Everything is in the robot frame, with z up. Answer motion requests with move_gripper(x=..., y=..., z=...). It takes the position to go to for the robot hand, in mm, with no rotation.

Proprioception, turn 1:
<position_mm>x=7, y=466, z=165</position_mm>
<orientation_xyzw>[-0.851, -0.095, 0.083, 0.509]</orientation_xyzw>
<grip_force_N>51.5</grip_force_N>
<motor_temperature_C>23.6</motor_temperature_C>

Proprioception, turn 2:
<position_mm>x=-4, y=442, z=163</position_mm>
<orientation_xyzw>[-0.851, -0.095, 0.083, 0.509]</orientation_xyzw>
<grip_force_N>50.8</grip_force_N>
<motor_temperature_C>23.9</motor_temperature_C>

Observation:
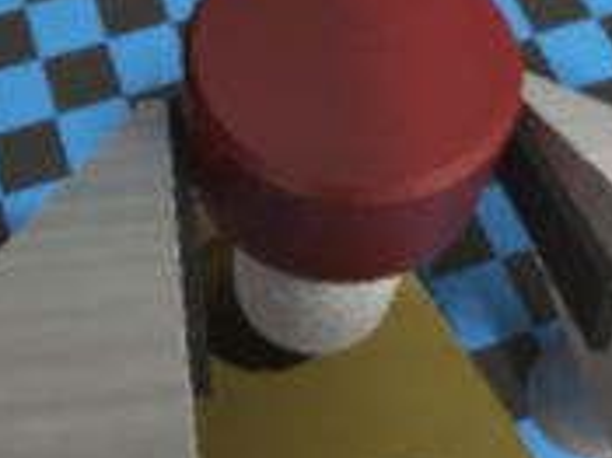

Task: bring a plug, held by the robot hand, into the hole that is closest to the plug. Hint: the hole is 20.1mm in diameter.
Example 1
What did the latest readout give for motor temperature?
23.9 C

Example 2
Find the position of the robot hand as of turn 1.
x=7, y=466, z=165
